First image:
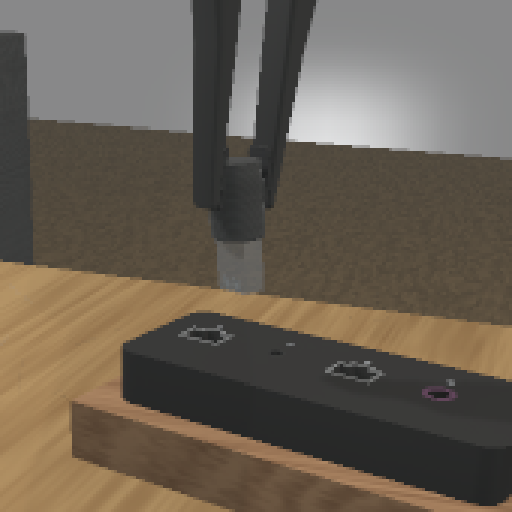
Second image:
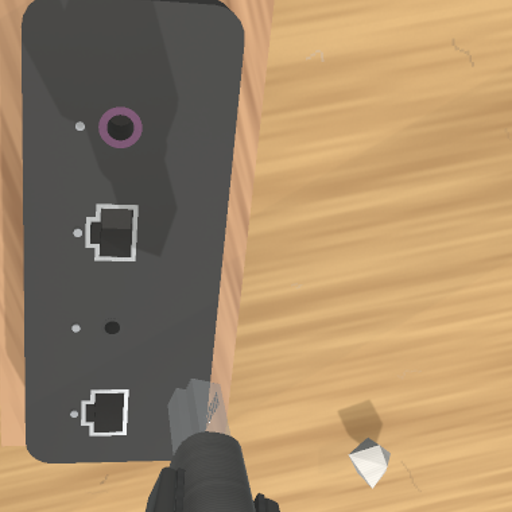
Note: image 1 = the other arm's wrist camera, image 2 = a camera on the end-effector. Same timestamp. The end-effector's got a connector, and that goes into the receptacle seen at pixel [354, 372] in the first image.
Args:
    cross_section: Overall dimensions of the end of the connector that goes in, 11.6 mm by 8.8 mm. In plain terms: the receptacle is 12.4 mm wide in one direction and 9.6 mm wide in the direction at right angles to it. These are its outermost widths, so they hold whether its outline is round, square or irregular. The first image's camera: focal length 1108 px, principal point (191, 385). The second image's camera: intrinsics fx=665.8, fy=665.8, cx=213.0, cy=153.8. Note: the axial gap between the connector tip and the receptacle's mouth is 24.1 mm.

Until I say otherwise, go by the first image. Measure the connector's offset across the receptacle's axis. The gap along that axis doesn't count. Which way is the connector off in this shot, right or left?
It's off to the left.
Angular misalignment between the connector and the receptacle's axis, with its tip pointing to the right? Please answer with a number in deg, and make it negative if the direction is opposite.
5
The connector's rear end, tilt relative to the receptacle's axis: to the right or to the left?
Left
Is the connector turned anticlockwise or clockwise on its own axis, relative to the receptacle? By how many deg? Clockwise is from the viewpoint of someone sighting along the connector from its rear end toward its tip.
17° clockwise
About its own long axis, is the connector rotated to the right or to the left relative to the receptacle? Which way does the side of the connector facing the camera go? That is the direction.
Left
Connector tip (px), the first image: (241, 289)
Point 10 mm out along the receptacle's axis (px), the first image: (356, 339)
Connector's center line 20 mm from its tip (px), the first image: (237, 218)
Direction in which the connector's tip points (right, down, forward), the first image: [0.07, 0.93, 0.36]
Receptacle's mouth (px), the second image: (116, 233)
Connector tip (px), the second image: (195, 400)
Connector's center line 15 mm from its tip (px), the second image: (204, 457)
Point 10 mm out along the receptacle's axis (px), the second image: (115, 253)
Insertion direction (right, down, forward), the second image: [-0.12, -0.34, 0.93]
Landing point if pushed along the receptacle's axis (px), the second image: (186, 334)
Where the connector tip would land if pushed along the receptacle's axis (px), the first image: (238, 370)
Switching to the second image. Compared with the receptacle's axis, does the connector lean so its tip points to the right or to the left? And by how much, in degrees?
1° left
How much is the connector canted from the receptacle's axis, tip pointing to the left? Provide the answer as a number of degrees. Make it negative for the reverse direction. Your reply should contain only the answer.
1
